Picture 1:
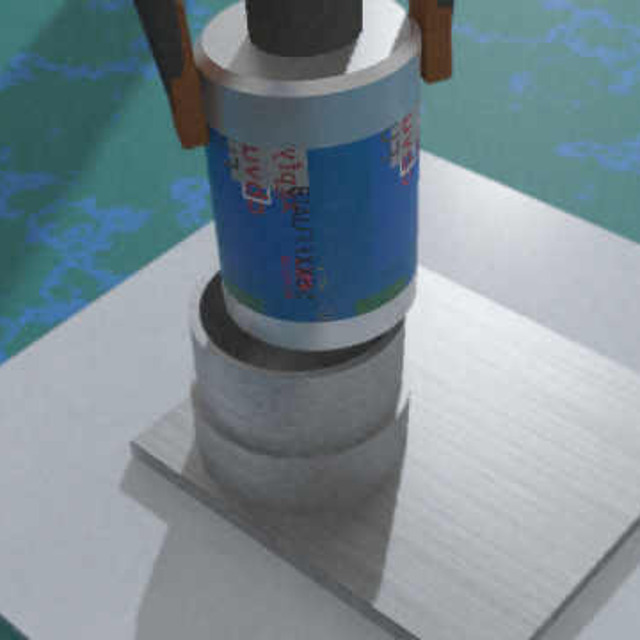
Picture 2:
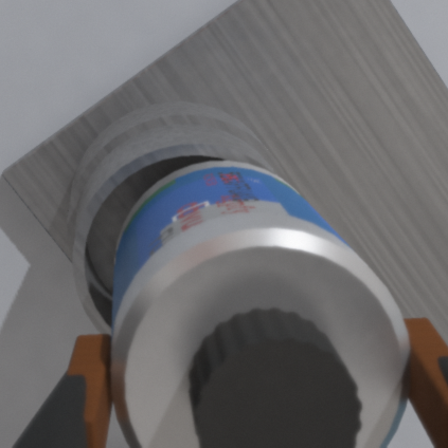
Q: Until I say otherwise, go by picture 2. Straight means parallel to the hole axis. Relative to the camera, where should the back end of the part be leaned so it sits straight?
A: Away from the camera

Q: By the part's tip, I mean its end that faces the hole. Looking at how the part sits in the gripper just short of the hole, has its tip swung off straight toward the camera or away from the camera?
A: Its tip has swung 3° away from the camera.

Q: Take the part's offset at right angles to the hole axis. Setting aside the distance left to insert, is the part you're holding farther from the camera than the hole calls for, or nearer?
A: Farther

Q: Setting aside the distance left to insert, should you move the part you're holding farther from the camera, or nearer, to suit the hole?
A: Nearer

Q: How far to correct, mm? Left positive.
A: 5 mm
